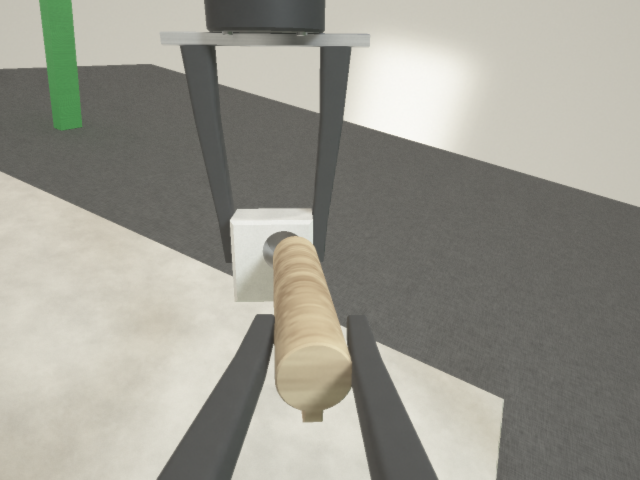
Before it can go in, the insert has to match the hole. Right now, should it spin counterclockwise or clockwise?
counterclockwise
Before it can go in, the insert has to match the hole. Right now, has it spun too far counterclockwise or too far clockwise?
clockwise
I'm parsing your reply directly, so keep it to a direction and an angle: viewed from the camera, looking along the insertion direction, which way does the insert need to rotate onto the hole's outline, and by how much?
counterclockwise 3°
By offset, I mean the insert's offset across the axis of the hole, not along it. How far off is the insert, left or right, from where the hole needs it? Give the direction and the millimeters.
5.9 mm right
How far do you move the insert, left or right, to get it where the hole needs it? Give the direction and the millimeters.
5.9 mm left
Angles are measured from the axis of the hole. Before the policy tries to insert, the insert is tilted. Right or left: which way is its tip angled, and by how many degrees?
Left, 4 degrees
